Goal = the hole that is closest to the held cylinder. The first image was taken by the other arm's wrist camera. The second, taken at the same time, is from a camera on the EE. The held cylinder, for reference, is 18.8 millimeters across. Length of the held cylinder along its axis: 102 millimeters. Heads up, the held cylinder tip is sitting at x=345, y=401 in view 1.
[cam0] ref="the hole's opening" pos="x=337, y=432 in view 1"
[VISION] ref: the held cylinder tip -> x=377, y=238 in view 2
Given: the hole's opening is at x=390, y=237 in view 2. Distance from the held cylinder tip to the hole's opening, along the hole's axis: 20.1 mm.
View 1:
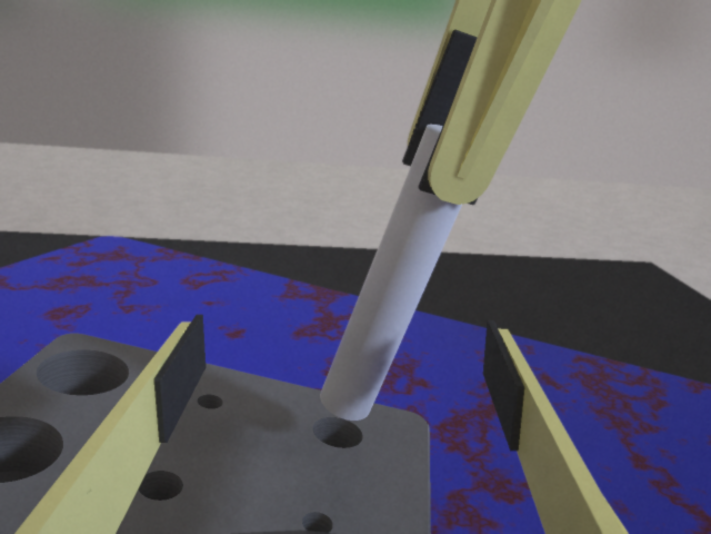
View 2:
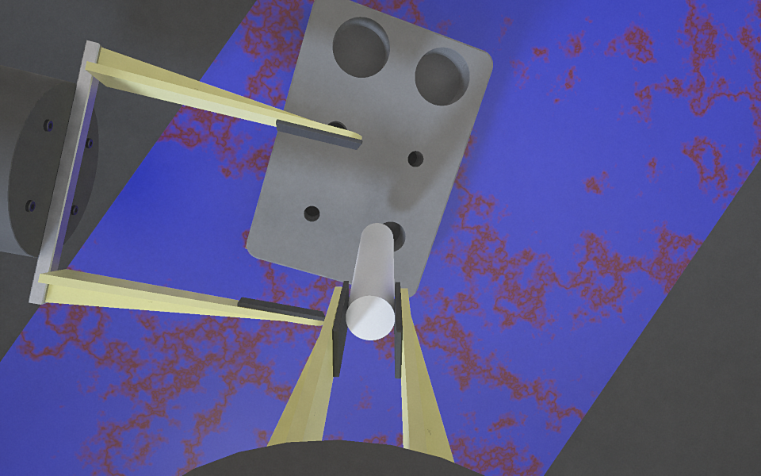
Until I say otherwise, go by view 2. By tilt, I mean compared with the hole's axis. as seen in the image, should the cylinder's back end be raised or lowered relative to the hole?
it should be raised.

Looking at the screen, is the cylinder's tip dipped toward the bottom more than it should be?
No

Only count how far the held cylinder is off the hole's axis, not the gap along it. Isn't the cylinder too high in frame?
Yes

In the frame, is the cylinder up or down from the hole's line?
It's up from the line in the frame.

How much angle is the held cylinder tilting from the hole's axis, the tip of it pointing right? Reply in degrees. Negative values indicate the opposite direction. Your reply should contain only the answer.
7.4

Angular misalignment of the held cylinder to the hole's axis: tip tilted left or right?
Right
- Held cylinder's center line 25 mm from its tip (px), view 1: x=368, y=346
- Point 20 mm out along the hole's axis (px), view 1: x=348, y=387
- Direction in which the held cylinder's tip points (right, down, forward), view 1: [-0.33, 0.85, 0.41]
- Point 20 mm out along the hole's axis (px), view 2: x=394, y=243
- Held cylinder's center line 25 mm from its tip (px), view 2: x=375, y=252
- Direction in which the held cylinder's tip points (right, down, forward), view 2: [0.02, -0.30, 0.95]
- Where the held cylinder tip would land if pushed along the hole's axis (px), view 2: x=373, y=232
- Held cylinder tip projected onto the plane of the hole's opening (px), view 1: x=334, y=448
